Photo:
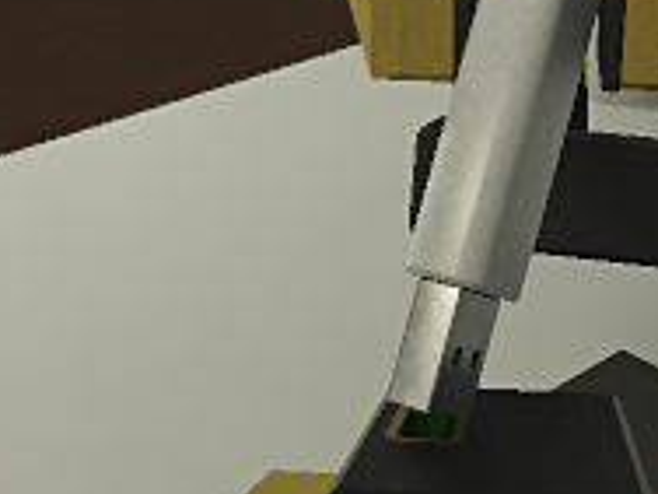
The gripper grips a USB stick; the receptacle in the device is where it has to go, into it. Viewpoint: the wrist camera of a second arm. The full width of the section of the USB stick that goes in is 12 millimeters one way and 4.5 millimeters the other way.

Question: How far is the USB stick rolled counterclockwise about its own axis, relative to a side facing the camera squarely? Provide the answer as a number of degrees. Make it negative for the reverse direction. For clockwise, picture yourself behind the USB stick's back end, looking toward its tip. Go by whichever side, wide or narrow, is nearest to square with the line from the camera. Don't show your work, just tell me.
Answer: -20

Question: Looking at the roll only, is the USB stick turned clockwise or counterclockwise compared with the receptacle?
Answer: Clockwise

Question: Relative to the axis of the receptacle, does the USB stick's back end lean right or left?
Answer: Right

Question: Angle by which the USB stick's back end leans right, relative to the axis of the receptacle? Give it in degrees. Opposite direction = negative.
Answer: +13

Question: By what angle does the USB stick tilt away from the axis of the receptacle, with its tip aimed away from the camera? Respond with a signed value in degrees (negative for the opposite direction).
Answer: -7

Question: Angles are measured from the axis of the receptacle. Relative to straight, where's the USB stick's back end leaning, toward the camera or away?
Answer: It's leaning away from the camera.

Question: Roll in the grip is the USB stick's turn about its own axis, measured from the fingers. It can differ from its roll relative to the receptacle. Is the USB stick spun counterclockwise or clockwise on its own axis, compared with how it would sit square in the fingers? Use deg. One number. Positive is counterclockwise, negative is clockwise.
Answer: -17

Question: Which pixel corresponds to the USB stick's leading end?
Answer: [429, 408]

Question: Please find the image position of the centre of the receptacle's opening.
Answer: [429, 423]

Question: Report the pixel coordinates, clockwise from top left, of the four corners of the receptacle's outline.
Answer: [409, 407], [460, 410], [451, 440], [395, 437]

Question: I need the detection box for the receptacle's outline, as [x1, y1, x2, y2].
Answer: [395, 407, 460, 440]

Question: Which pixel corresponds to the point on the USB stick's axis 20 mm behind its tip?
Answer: [484, 208]

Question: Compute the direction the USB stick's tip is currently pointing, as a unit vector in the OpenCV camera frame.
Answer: [-0.27, 0.96, -0.06]

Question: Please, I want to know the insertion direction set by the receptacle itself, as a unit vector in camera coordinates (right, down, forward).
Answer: [-0.04, 1.00, 0.07]

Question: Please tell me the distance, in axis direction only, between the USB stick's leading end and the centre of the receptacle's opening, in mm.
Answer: 1.8

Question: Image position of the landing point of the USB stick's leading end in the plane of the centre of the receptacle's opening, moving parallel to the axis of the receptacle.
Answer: [428, 427]

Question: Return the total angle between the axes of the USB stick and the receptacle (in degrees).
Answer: 15
